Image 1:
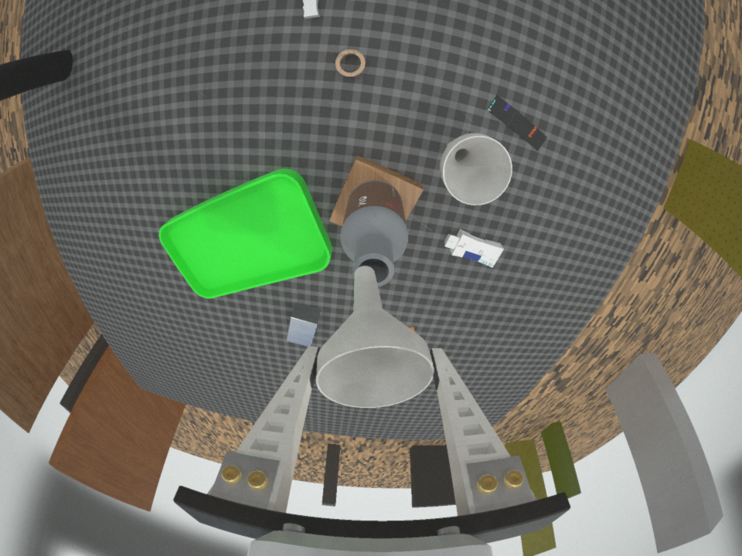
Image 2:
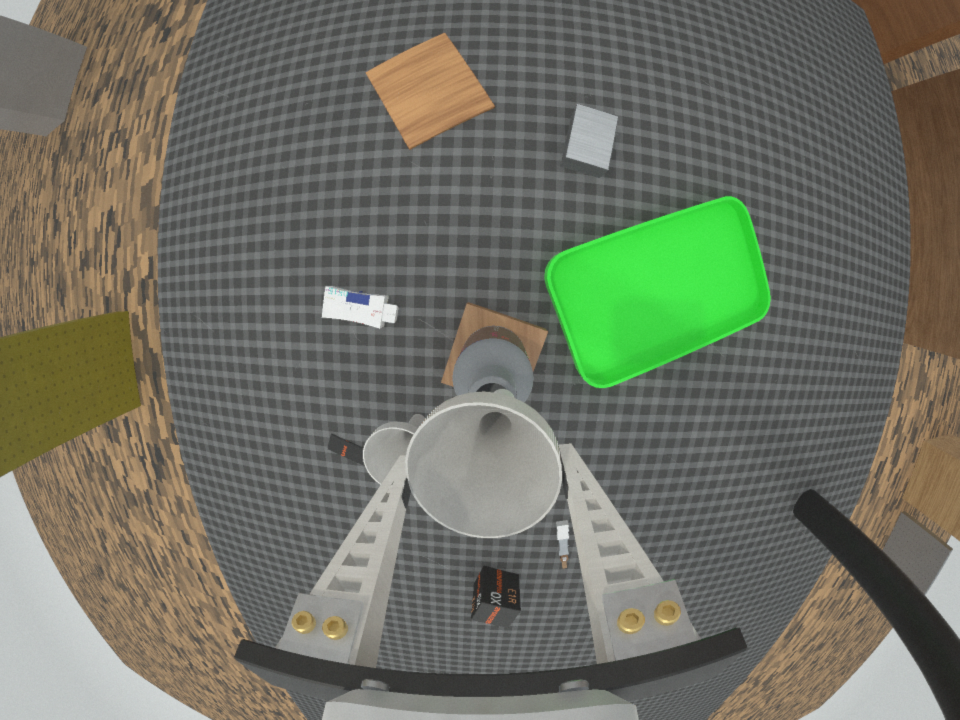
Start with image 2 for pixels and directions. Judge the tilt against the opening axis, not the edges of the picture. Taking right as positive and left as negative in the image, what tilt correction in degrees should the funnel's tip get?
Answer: -6°

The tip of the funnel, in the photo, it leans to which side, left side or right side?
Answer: right

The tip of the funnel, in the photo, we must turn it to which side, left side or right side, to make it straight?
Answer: left

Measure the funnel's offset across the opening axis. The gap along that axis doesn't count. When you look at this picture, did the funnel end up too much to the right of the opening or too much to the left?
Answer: right

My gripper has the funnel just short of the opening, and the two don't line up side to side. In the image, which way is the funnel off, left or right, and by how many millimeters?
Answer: Right, 5.1 mm

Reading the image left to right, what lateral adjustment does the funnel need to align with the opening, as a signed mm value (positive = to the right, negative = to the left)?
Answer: -5.1 mm

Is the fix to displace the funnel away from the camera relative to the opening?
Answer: Yes

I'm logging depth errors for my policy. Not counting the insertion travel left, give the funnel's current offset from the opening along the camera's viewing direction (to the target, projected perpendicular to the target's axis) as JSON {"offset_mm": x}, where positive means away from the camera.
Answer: {"offset_mm": -0.8}
